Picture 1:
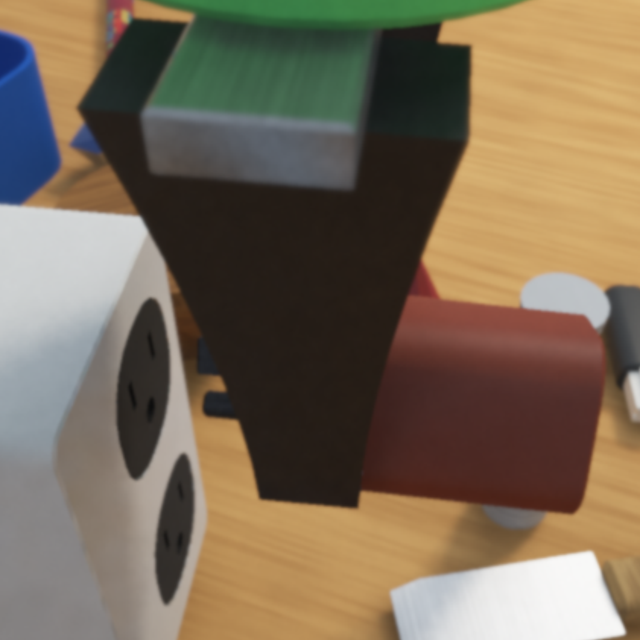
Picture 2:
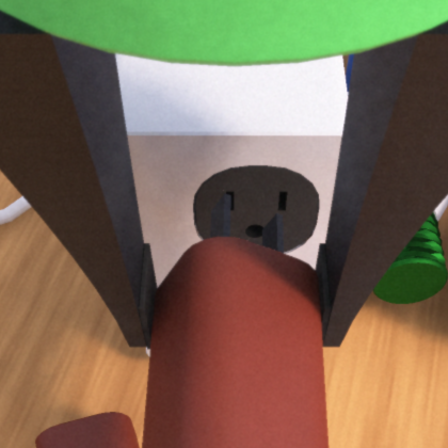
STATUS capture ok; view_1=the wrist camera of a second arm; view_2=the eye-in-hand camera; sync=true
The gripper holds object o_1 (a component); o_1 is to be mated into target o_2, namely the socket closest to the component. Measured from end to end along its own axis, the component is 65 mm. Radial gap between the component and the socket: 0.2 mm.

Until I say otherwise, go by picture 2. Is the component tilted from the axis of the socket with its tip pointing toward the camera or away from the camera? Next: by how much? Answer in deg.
toward, 1°
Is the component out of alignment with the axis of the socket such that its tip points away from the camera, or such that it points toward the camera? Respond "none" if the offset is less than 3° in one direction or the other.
none
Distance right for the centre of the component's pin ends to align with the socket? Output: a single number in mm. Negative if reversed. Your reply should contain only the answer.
5
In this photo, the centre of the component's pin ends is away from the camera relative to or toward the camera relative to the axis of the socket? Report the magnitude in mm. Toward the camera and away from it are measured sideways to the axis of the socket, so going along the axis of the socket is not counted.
toward, 12 mm
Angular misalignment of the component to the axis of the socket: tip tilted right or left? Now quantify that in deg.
right, 1°
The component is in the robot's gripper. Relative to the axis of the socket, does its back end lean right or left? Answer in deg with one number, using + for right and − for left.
-1
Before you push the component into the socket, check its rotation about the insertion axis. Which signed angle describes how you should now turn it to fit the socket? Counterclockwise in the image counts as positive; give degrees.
+28°
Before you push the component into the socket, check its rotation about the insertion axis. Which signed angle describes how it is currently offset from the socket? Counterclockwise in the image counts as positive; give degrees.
-28°
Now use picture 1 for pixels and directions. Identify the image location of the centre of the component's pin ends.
(206, 371)
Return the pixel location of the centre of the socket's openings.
(146, 389)
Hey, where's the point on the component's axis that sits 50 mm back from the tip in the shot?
(495, 403)
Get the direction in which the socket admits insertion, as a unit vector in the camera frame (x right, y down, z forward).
[-1.00, -0.09, 0.02]
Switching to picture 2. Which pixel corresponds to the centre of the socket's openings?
(255, 215)
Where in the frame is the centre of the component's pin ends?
(236, 225)
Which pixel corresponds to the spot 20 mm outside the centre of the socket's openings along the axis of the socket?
(257, 280)
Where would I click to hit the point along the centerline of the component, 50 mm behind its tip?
(232, 434)
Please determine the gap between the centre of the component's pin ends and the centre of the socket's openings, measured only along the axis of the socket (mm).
14 mm
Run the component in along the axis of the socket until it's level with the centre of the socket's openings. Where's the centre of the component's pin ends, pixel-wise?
(235, 181)
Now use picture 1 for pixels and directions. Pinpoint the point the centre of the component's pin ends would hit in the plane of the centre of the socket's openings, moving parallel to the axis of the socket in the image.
(128, 364)
